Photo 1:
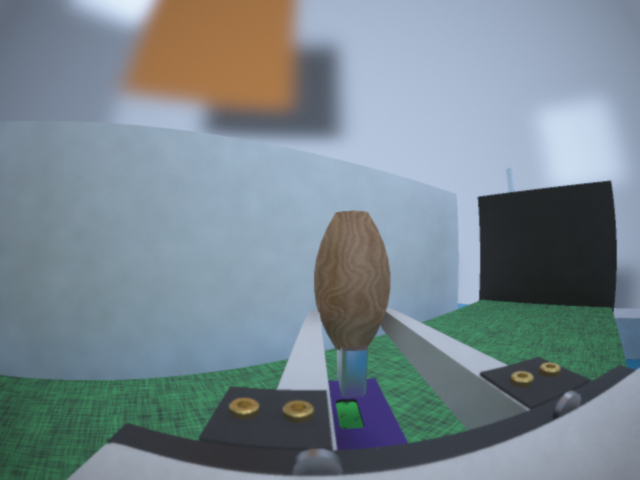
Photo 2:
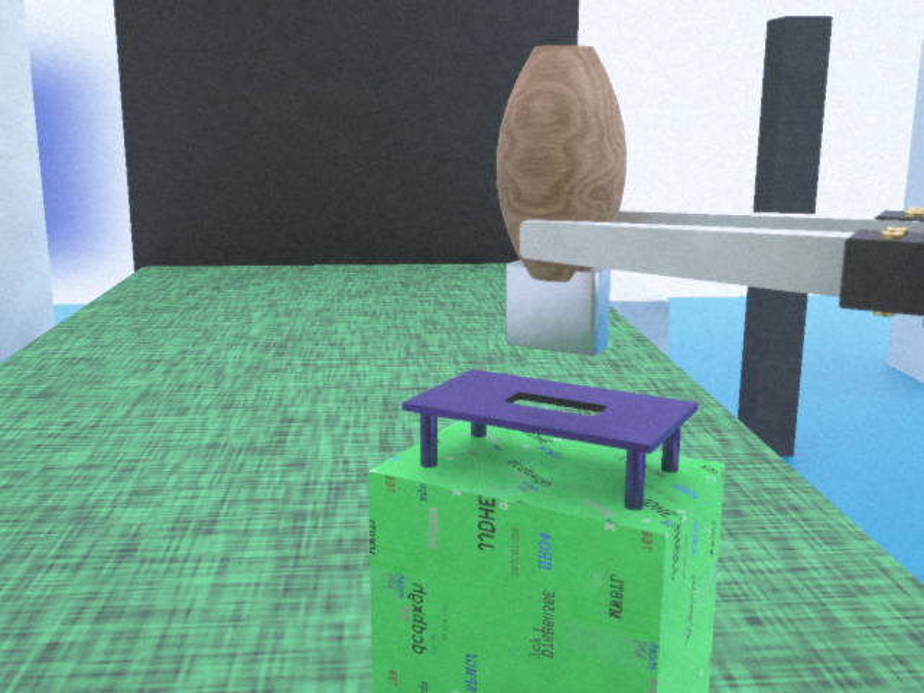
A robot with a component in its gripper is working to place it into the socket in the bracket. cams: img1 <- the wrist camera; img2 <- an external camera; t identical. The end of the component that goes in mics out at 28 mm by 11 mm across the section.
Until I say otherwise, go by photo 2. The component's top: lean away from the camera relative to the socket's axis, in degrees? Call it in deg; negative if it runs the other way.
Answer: 0
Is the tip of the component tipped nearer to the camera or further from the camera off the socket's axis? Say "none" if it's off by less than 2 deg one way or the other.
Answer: none
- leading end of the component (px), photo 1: (350, 383)
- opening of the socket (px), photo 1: (349, 412)
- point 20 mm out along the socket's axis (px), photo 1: (350, 378)
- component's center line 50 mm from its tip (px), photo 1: (352, 281)
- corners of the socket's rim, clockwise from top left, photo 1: (335, 399), (356, 398), (365, 427), (340, 429)
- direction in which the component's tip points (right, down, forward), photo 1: [0.00, 1.00, -0.04]
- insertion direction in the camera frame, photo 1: [0.00, 1.00, -0.04]
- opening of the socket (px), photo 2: (555, 403)
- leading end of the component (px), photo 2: (556, 346)
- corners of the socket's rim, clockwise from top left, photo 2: (501, 401), (518, 391), (609, 405), (594, 416)
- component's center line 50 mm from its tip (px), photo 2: (561, 165)
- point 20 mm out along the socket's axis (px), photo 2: (557, 335)
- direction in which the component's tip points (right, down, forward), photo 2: [0.00, 0.97, 0.24]
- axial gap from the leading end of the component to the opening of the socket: 0.0168 m
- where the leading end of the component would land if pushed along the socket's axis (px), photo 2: (554, 403)
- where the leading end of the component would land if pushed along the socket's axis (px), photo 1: (348, 412)
